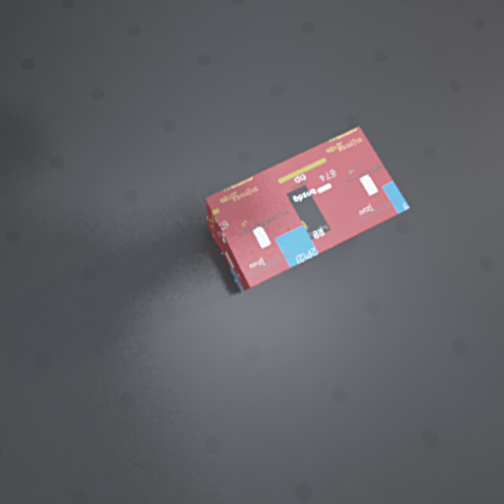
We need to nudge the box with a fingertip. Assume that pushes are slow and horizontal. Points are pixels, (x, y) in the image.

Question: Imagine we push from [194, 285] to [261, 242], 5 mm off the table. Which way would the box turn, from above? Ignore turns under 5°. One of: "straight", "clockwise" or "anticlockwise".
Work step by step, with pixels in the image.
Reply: In the image, it goes mostly right.
The center of mass is at [294, 218]. Projected to the push's height, it's at [285, 227].
The push's line passes through the center of mass.
Pushing right, through the center of mass, slides it with almost no turn.
Answer: straight
